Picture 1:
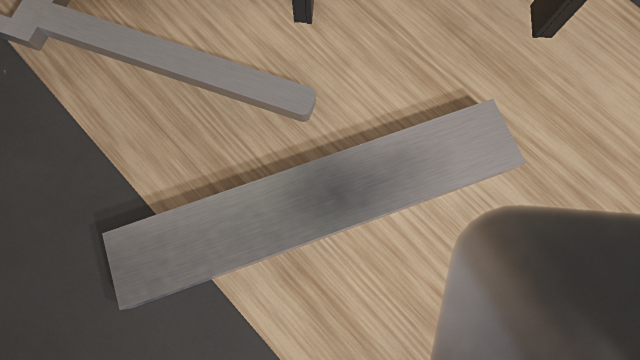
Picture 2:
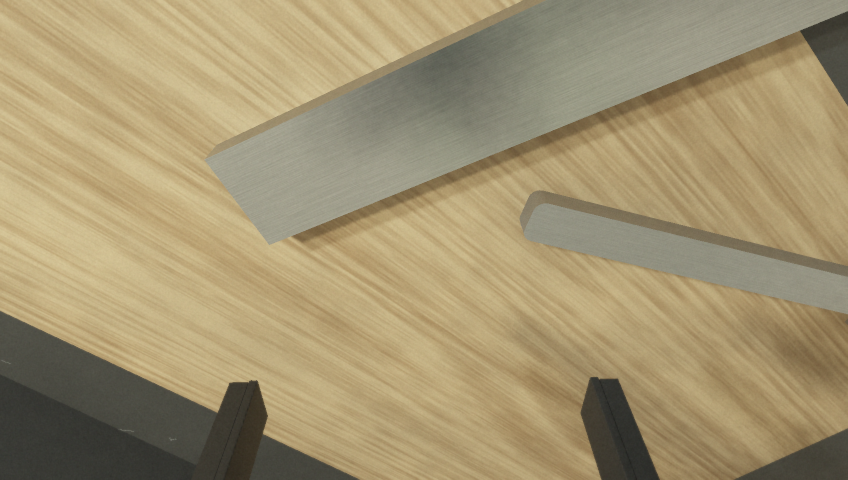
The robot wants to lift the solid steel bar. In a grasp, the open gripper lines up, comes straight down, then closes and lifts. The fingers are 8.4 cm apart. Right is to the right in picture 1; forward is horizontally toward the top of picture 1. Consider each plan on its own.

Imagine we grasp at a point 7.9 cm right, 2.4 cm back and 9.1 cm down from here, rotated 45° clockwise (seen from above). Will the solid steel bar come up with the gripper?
No.

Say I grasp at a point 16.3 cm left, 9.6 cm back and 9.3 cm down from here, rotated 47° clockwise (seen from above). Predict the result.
A finger catches its edge, and pushes it aside.

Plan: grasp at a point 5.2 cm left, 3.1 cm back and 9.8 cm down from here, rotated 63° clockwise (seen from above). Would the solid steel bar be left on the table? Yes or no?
Yes

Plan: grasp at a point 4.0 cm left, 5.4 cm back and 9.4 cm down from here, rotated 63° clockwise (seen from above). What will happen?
It's held firmly, and lifts cleanly.

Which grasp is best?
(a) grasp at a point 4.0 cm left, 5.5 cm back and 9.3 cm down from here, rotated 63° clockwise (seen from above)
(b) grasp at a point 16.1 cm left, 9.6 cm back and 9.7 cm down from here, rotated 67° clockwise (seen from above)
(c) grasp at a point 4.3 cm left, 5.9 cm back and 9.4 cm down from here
(a)

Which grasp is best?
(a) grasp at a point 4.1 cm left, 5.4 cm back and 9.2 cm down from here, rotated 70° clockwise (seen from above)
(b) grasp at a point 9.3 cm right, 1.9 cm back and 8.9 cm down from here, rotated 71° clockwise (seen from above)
(a)
